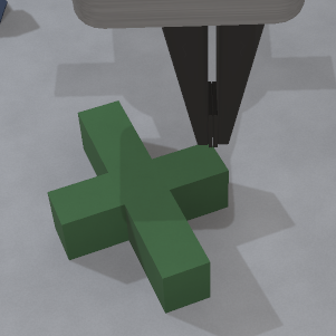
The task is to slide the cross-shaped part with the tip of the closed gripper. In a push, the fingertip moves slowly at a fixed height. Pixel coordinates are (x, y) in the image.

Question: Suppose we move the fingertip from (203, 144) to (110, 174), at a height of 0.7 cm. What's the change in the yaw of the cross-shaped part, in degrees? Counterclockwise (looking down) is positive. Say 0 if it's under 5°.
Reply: 25
